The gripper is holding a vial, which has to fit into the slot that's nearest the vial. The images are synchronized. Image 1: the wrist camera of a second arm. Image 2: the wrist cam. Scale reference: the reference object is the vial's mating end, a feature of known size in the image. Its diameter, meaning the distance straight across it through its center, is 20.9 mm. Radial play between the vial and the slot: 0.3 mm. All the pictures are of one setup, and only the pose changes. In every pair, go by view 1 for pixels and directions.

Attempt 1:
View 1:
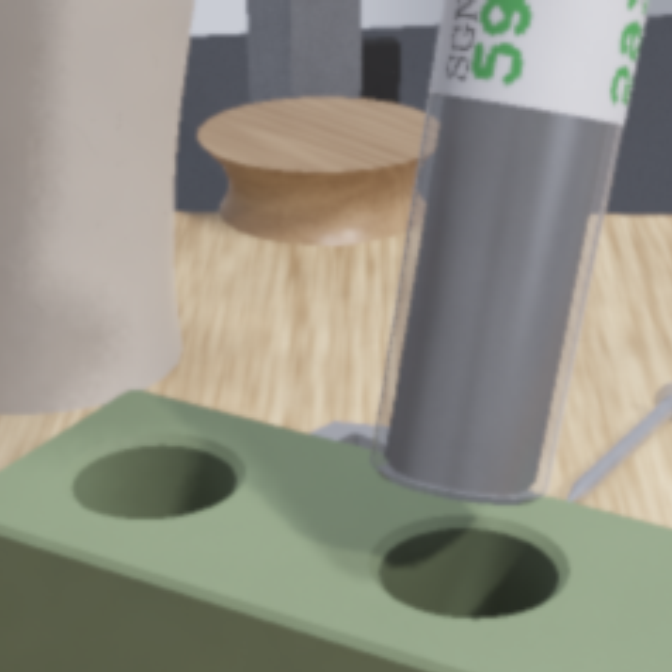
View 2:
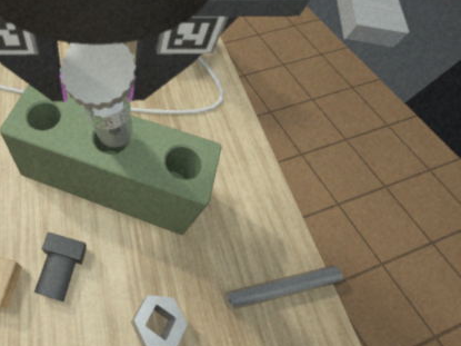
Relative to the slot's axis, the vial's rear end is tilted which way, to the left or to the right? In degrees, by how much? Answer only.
Right, 8 degrees

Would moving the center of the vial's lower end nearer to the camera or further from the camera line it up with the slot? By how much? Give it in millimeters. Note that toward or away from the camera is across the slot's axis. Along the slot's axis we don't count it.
Nearer, 1.0 mm
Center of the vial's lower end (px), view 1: [457, 483]
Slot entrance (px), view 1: [469, 564]
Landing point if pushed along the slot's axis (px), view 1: [453, 559]
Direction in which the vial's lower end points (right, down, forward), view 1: [-0.15, 0.93, 0.34]

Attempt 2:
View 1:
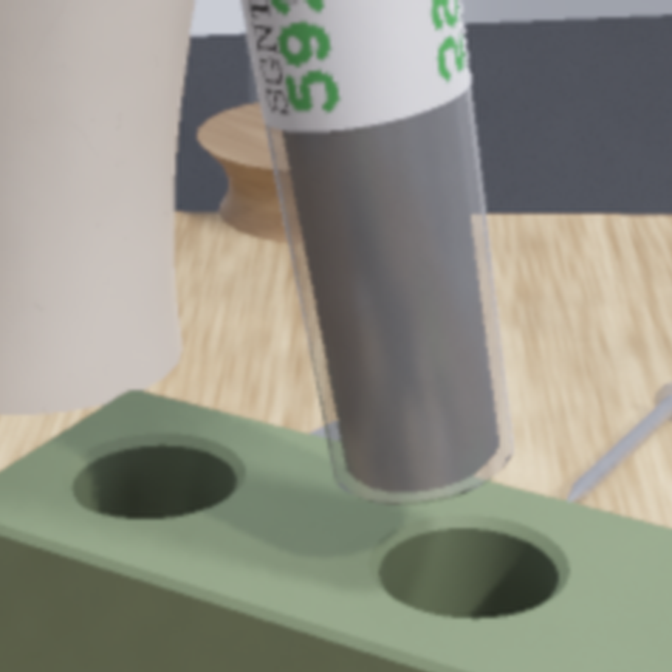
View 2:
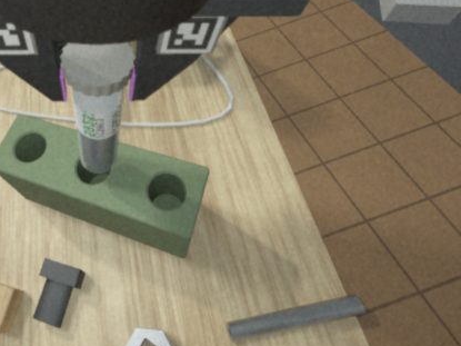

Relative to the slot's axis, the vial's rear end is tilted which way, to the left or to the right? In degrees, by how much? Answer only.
Left, 10 degrees

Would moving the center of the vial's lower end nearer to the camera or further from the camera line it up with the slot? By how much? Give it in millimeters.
Nearer, 0.2 mm
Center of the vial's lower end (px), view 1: [424, 465]
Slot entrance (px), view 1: [469, 564]
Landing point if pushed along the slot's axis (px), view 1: [421, 561]
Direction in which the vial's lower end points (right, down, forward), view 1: [0.17, 0.81, 0.56]

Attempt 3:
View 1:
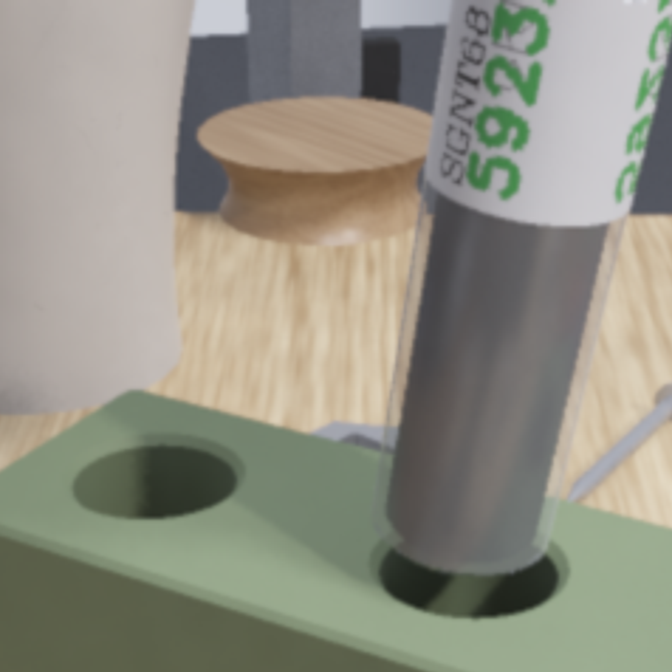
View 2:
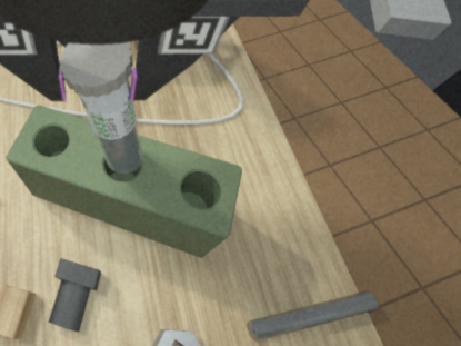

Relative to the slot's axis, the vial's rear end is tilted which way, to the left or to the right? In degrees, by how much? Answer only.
Right, 7 degrees

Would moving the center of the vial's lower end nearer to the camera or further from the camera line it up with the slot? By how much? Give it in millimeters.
Further, 1.2 mm
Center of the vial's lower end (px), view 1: [458, 531]
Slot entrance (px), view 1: [469, 564]
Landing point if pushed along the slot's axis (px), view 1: [456, 569]
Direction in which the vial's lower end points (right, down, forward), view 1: [-0.13, 0.78, 0.61]

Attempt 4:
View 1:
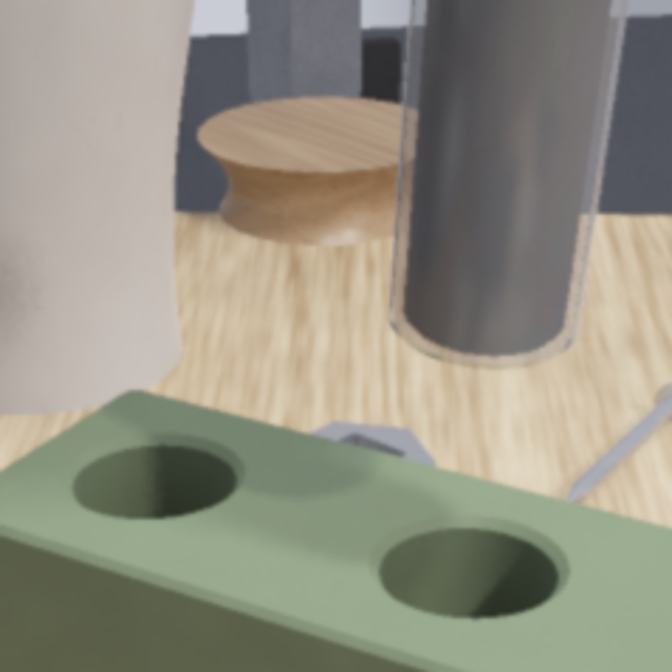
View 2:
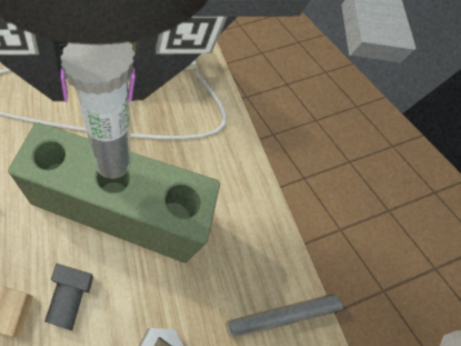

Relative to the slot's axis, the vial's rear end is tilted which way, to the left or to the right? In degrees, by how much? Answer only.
Right, 3 degrees

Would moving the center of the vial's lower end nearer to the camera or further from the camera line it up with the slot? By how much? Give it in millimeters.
Nearer, 3.3 mm
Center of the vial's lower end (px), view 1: [481, 330]
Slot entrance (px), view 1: [469, 564]
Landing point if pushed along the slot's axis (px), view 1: [470, 550]
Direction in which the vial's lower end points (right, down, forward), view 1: [-0.05, 0.78, 0.62]

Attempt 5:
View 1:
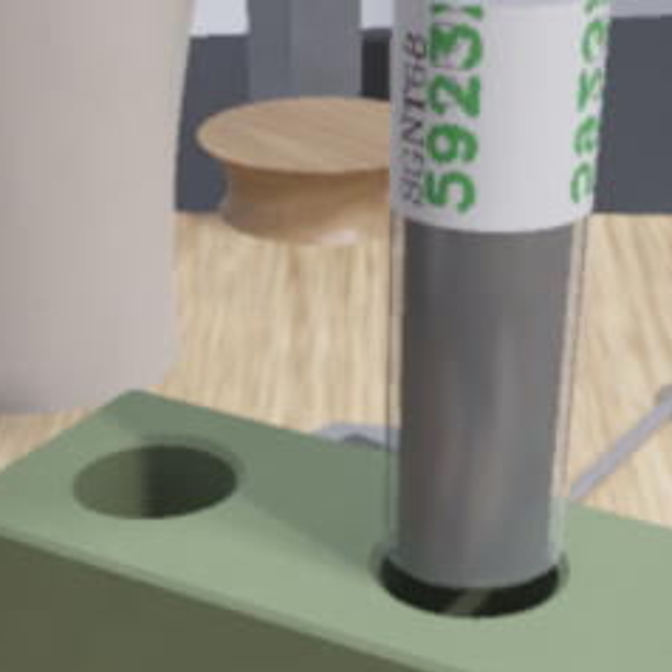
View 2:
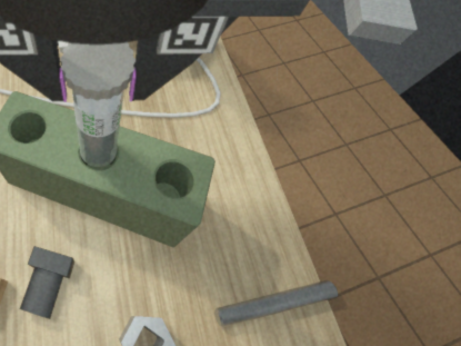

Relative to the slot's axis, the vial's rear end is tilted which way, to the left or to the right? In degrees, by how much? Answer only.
0 degrees

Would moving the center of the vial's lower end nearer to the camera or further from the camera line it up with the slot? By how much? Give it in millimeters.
0.0 mm
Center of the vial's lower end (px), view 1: [471, 551]
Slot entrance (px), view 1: [469, 564]
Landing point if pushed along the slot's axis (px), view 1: [470, 564]
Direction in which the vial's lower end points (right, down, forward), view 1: [0.00, 0.83, 0.55]
